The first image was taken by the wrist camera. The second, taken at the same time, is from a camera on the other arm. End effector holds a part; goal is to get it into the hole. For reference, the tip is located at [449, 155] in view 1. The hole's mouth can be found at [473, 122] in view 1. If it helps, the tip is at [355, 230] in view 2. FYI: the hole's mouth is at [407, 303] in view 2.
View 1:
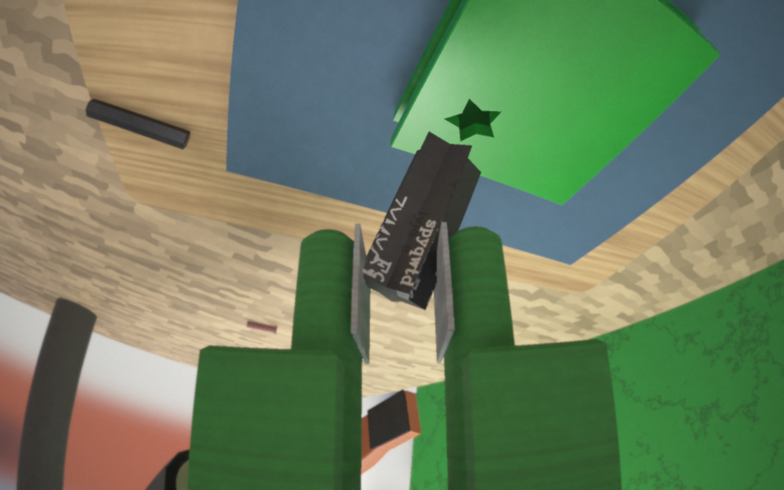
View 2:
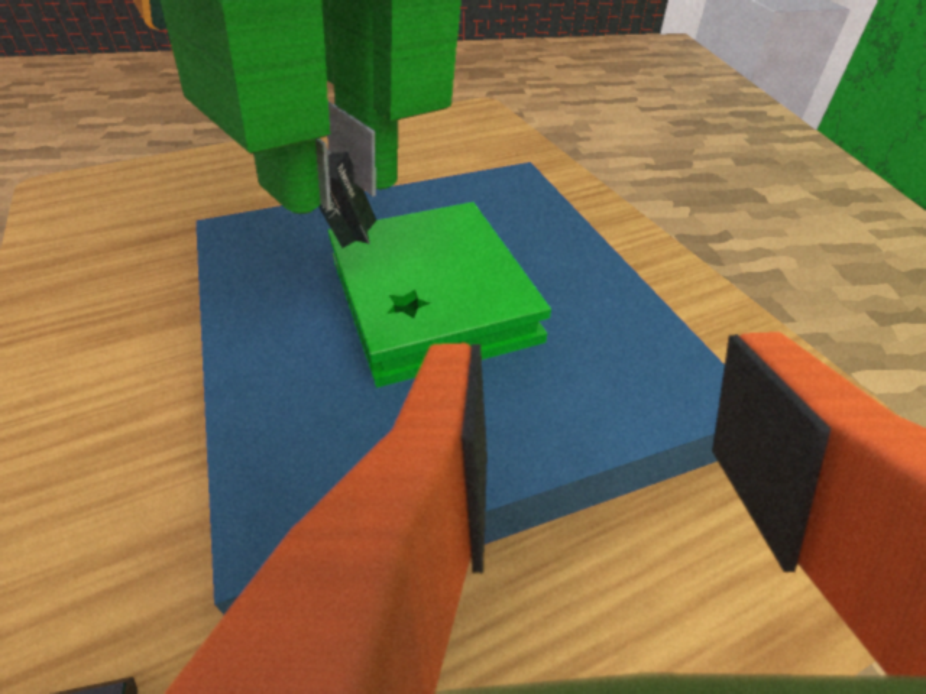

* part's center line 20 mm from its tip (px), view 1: [413, 236]
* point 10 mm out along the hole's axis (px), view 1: [475, 146]
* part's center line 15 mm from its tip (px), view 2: [341, 202]
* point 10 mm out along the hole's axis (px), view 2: [405, 281]
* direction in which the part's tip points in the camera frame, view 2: [0.11, 0.38, 0.92]
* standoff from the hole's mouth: 28 mm
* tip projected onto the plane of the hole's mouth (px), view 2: [365, 294]
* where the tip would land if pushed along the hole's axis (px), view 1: [447, 80]
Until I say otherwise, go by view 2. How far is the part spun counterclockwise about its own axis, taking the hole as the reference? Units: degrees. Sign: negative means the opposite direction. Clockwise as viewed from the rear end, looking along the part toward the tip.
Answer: 21
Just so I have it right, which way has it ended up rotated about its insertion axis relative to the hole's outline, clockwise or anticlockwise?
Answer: Anticlockwise
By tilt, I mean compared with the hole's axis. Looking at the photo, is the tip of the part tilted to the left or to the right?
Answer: To the right.
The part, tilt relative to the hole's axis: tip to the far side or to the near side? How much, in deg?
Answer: 21 deg to the far side
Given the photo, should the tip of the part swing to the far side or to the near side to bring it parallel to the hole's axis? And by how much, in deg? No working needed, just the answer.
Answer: 21 deg to the near side
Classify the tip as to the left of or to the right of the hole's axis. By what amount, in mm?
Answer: 15 mm left
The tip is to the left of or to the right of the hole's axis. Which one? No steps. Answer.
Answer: left
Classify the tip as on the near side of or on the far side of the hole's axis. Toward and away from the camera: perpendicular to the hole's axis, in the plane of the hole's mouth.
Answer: far side
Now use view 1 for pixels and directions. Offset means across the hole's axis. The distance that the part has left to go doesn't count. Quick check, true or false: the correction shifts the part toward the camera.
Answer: False
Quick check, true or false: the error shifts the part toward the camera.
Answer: True
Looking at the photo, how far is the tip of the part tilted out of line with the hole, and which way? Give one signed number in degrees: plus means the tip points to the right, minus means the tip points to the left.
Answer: 21°
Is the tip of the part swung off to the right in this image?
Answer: Yes.
